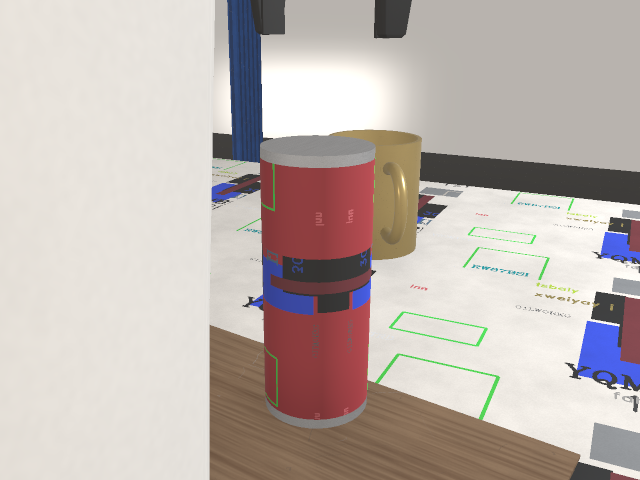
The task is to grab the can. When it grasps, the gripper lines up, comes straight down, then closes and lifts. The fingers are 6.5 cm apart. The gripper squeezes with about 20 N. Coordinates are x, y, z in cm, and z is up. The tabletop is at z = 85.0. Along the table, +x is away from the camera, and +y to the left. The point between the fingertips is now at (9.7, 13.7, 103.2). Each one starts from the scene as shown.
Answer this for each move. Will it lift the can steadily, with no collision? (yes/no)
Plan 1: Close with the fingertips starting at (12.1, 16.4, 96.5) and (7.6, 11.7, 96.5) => yes
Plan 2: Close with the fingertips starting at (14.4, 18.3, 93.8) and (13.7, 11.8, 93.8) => no
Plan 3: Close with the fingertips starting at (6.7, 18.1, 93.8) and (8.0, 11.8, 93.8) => no
